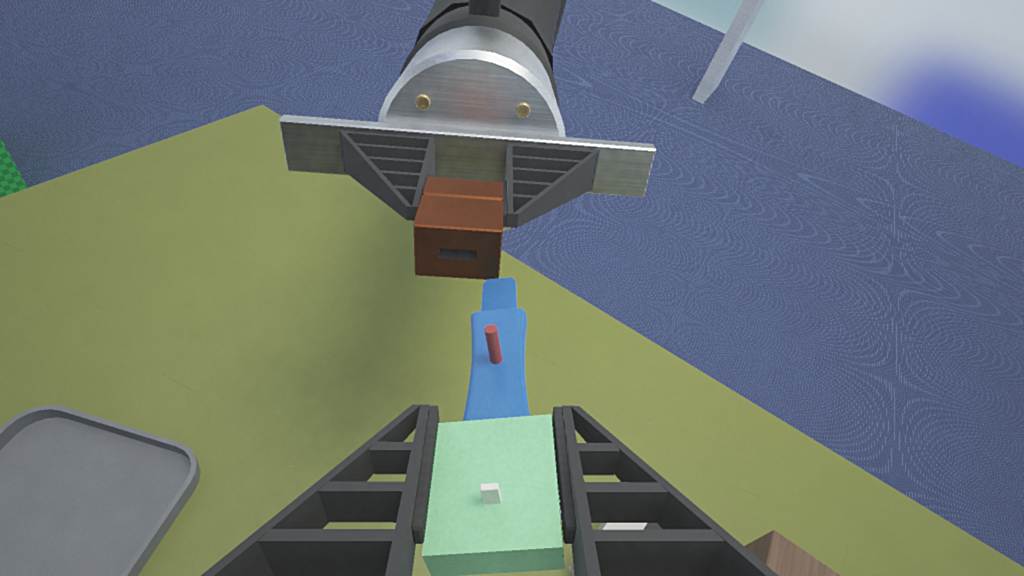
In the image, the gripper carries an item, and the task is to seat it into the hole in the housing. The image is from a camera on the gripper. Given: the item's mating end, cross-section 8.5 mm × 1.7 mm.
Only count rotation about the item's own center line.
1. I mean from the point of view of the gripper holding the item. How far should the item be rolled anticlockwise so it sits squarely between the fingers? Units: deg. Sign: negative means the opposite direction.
-8

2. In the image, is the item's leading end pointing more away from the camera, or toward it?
Away

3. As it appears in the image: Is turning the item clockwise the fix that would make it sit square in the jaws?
Yes

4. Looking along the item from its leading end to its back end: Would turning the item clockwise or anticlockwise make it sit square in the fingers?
Anticlockwise
